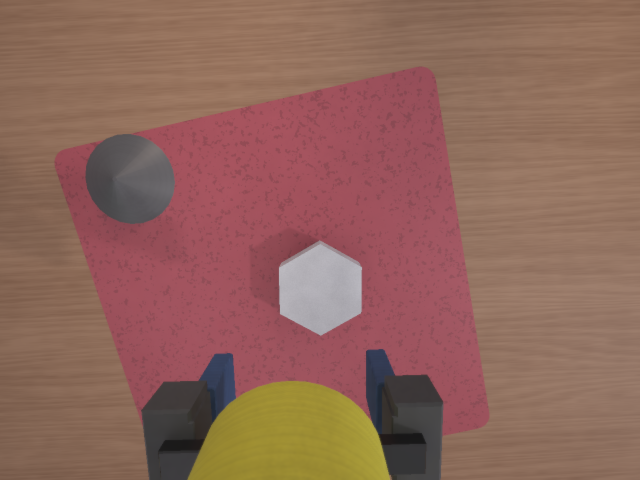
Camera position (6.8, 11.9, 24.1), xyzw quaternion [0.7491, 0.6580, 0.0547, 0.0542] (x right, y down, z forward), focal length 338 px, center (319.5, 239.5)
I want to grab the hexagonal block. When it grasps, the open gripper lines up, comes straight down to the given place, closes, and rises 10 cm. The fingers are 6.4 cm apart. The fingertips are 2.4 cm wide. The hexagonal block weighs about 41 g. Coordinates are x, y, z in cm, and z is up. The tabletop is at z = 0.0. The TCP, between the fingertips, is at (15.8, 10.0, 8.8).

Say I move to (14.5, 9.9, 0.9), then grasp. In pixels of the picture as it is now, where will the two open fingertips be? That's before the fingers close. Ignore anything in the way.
(256, 299) and (346, 297)

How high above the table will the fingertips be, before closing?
0.9 cm

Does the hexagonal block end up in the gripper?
No

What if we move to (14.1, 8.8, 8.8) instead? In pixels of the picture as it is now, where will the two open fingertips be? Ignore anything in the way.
(205, 350) and (338, 346)

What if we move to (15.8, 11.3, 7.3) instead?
(266, 358) and (386, 355)
